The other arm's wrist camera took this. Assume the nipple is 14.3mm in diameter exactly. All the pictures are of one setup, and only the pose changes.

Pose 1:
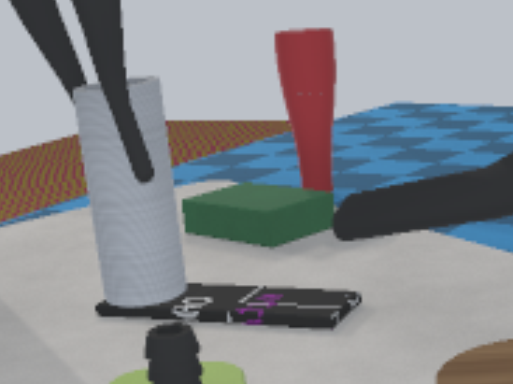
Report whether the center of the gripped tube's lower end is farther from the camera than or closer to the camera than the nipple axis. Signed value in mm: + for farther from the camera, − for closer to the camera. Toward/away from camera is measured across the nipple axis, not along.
-0.9

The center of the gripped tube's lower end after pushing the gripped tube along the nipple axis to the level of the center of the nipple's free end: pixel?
[151, 334]

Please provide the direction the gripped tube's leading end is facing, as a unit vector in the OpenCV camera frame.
[0.11, 0.89, 0.45]

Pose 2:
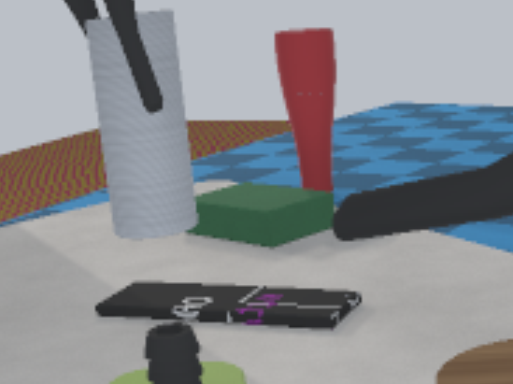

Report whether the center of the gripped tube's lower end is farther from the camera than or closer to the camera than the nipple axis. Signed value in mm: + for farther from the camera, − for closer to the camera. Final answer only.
0.0

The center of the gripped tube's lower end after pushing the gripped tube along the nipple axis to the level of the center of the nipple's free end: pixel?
[169, 330]

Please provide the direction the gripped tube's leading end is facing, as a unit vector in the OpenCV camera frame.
[0.11, 0.90, 0.43]

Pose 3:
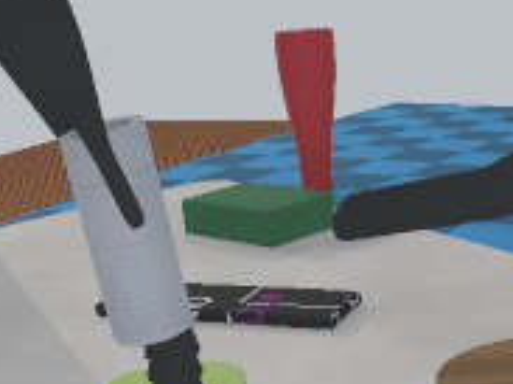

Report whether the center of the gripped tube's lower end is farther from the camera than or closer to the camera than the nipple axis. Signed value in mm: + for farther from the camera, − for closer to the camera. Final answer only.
-1.0

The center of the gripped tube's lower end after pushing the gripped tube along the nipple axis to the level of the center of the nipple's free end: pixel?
[154, 333]

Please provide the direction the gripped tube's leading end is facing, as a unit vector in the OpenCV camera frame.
[0.21, 0.85, 0.48]

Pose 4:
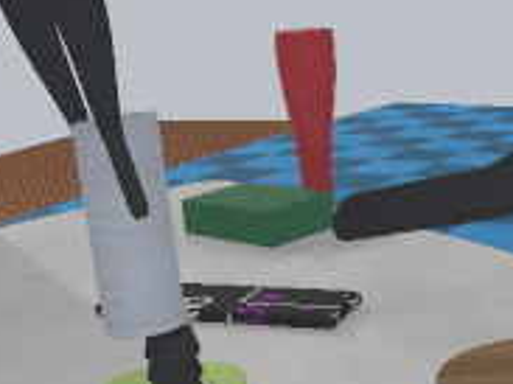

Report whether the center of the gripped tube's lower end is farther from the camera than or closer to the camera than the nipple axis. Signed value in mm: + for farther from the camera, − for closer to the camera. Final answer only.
-1.8

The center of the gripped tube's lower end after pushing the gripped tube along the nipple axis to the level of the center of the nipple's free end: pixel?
[146, 335]

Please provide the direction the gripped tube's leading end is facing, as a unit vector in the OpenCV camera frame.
[0.13, 0.92, 0.37]
